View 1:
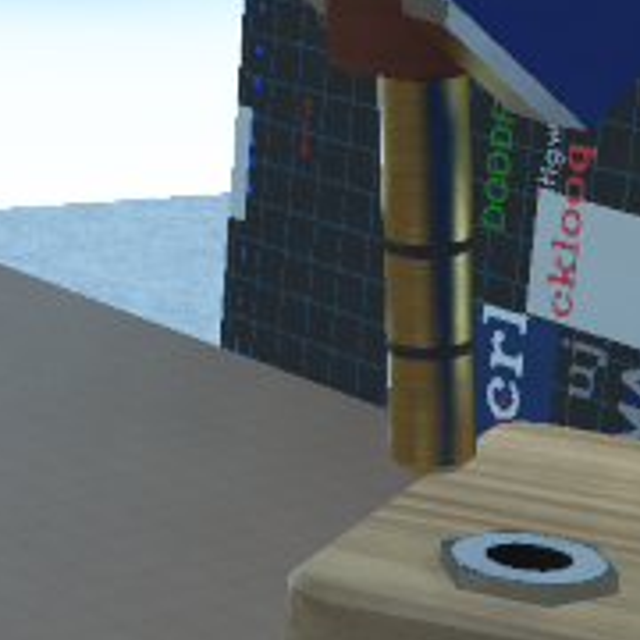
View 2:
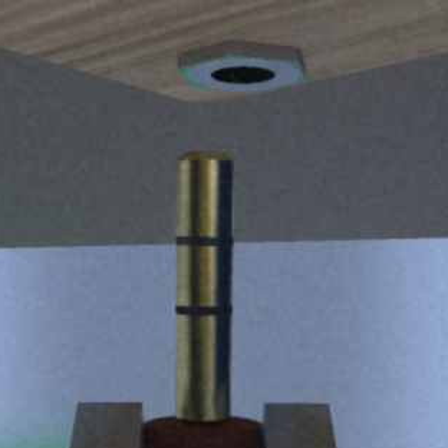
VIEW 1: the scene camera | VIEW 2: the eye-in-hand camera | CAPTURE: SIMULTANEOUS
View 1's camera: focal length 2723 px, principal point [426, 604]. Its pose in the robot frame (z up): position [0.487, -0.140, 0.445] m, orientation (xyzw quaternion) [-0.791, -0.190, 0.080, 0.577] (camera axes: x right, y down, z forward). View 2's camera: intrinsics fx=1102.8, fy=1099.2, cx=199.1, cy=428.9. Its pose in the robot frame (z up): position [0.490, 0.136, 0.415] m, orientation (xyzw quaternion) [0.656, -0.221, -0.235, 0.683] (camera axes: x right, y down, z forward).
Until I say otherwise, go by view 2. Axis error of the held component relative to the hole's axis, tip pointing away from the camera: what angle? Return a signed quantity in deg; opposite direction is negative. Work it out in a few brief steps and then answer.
If it were straight, the held component would be seen about 78° from end-on
It's seen about 86° from end-on
Its rear end leans 86 - 78 = 8° away from the camera, so its tip points towards the camera
=> -8
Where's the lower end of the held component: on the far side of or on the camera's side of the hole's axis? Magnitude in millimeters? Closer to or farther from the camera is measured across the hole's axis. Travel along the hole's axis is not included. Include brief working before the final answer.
View 2: tip at [205, 152], hole at [243, 75]
View 1: tip at [434, 465], hole at [529, 557]
Let g be the gap along the axis, d the offset away from view 2's camera, and s the offset to the right in view 2
s ≈ -3.9 mm
In view 2 it looks 8.0 mm out along the axis: 0.96 g + 0.27 d = 8.0
In view 1 it looks -7.7 mm across the axis (right is positive): -0.83 d + 0.56 s = -7.7
Solving: g = 6.5 mm, d = 6.6 mm
=> Far side, 6.6 mm
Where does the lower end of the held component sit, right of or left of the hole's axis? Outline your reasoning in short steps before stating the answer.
Tip at [205, 152], hole at [243, 75]
Gap along the axis ≈ 6.5 mm
Pushed straight in, it lands at [205, 92]
Its miss has a component of 37.2 px left
Scale that way ≈ 9.51 px/mm
Offset = 37.2 / 9.51 = 3.9 mm
=> Left
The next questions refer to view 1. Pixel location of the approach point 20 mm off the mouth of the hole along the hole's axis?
[558, 294]
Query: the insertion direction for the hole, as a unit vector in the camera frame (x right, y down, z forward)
[-0.09, 0.94, 0.32]
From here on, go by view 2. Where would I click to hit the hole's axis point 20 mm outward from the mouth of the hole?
[241, 271]
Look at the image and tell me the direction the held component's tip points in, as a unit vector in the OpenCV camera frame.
[0.01, -0.98, -0.18]
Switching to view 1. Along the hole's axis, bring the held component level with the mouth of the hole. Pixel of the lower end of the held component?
[425, 548]
